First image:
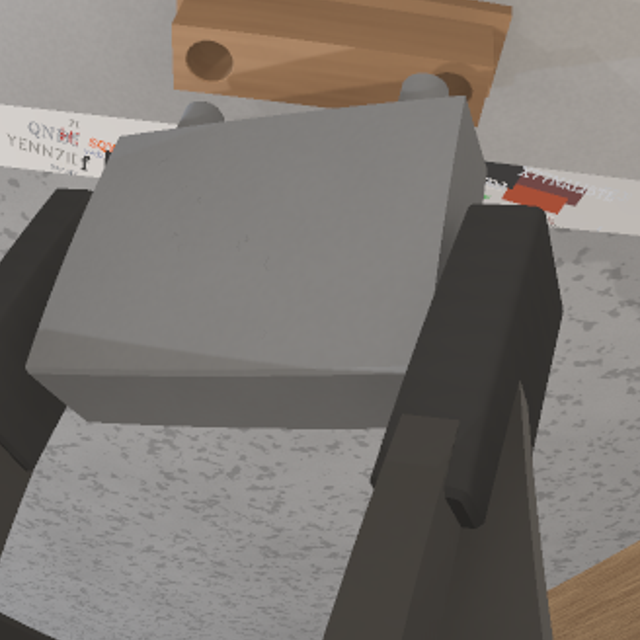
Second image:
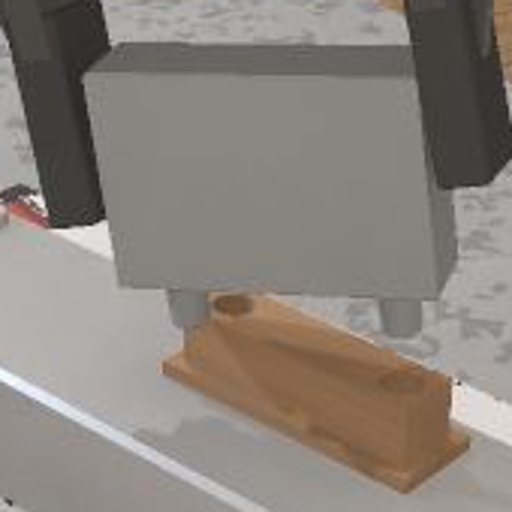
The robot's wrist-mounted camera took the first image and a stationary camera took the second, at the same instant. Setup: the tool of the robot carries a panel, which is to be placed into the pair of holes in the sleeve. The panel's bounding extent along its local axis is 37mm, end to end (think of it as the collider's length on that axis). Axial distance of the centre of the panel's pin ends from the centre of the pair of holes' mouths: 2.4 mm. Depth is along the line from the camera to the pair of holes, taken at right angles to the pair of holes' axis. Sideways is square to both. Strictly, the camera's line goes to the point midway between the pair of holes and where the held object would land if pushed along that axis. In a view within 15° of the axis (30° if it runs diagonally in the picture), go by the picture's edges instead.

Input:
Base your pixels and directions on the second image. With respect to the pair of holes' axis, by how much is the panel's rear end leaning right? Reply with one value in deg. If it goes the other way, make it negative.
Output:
-8.1
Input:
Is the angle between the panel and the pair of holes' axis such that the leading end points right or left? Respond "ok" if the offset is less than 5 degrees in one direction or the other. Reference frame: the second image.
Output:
Right
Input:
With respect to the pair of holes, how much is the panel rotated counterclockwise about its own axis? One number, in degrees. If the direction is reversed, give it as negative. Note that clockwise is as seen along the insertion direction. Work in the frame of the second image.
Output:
23.6
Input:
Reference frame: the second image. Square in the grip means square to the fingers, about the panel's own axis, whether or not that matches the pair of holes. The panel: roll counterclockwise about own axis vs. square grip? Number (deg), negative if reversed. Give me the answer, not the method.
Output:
-0.2
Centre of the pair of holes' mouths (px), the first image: (327, 76)
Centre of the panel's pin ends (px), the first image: (309, 100)
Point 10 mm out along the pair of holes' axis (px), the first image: (316, 136)
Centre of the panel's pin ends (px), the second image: (296, 326)
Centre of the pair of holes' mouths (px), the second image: (315, 341)
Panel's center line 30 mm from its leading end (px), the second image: (267, 112)
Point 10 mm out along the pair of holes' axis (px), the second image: (317, 273)
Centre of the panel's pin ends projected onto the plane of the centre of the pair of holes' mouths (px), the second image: (295, 342)
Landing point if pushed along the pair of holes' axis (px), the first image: (312, 87)
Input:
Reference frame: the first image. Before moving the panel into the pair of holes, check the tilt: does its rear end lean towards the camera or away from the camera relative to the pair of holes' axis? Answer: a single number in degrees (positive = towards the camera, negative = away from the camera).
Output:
-5.4
